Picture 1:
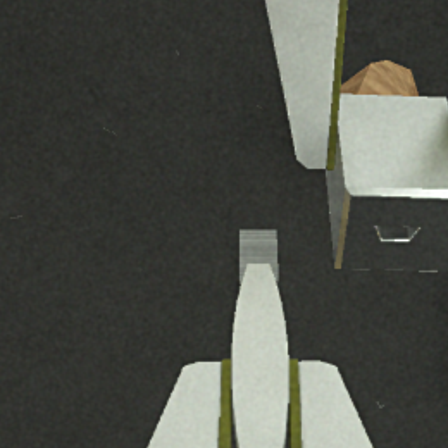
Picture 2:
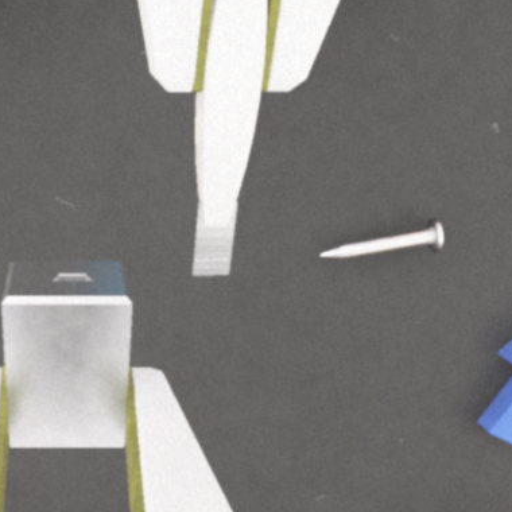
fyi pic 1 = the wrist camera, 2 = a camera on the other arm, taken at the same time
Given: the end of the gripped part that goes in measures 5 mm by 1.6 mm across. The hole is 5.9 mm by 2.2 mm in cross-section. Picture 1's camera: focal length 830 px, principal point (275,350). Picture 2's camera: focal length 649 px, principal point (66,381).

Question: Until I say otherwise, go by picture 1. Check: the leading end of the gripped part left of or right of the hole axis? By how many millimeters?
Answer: 18.8 mm left

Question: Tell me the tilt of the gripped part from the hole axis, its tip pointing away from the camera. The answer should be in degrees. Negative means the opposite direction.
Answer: -2

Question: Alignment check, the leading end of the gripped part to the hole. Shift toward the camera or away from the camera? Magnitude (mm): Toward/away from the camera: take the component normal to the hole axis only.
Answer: 2.8 mm away

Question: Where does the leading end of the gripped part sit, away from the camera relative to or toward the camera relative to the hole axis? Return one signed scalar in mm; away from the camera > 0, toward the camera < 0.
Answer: -2.8

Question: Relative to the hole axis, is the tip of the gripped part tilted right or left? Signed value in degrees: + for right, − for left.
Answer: 0
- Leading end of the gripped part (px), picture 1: (258,234)
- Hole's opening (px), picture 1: (396,233)
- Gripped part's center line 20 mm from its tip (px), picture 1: (259,345)
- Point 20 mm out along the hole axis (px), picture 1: (415,339)
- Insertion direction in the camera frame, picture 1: [-0.01, -0.73, 0.68]
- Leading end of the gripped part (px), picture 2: (209,273)
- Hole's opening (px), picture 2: (72,277)
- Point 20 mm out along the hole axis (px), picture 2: (73,124)
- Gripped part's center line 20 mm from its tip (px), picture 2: (224,118)
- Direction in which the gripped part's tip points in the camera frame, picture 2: [0.01, 0.87, 0.49]
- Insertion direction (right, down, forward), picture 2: [0.00, 0.85, 0.52]
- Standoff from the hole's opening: 0.5 mm
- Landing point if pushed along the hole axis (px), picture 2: (208,277)
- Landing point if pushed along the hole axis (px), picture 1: (258,231)
